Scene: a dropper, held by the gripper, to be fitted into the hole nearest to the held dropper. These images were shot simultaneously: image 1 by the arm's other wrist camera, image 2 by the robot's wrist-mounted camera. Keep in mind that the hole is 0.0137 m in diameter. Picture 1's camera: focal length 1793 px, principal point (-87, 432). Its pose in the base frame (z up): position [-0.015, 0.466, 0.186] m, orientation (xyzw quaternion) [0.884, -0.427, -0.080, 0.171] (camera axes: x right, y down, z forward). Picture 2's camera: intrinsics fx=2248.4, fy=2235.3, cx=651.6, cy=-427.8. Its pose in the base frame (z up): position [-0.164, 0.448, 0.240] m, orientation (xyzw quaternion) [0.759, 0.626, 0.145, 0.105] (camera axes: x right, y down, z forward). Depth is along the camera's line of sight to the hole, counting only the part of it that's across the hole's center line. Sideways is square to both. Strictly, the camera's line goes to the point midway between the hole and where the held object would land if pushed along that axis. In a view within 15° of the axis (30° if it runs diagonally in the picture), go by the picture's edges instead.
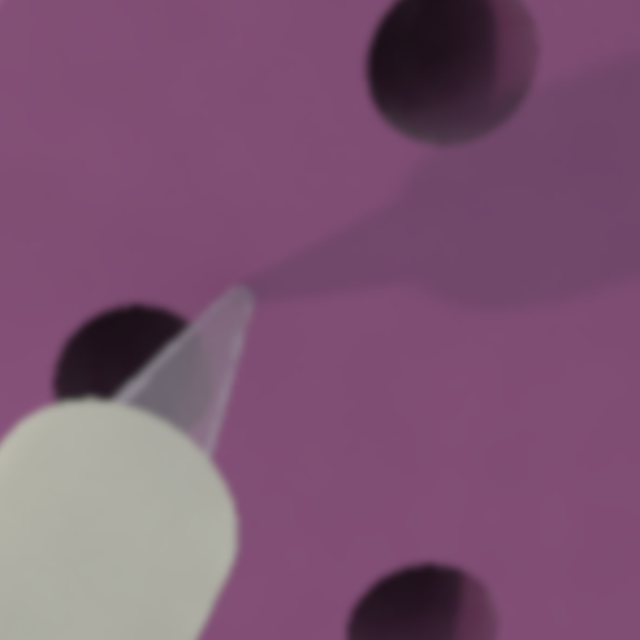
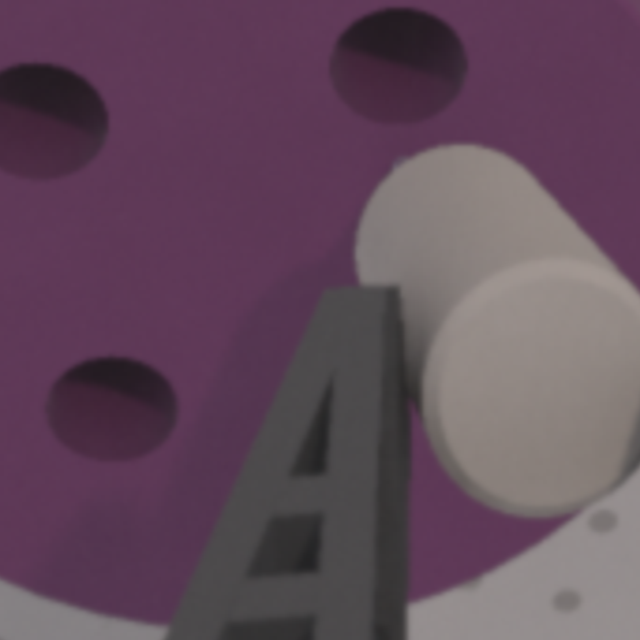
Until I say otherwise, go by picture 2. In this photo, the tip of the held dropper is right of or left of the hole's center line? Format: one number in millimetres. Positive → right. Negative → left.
1
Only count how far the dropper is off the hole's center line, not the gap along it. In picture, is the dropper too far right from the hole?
Yes
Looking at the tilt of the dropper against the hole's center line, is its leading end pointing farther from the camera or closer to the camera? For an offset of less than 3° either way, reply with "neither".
farther
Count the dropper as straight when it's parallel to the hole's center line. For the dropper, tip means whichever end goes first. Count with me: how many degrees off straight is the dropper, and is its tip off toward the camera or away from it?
24 degrees, away from the camera.
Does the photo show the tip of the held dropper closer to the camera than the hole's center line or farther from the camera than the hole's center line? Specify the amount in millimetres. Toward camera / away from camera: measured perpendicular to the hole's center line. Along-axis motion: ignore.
11 mm farther
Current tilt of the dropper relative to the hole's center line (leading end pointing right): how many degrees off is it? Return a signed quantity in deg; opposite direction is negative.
-7
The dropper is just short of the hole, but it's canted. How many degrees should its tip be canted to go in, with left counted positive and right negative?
-7°
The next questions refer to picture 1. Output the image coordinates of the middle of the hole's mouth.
(133, 380)
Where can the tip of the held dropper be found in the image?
(240, 297)
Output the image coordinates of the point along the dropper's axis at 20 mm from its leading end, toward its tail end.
(174, 408)
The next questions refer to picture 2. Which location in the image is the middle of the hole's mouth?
(398, 66)
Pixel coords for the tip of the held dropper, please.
(403, 166)
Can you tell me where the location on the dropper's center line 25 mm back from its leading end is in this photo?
(439, 219)
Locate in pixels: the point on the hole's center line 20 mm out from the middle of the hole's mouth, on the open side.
(395, 185)
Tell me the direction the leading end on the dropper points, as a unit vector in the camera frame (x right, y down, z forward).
[-0.23, 0.06, 0.97]
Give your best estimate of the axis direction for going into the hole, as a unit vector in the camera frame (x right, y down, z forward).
[-0.09, -0.34, 0.94]
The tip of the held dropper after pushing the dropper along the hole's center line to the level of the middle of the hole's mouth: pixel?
(404, 162)
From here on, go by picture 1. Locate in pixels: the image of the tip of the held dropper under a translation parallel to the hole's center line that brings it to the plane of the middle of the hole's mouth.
(239, 294)
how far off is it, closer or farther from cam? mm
closer, 3 mm
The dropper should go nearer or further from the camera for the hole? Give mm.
Further, 3 mm.
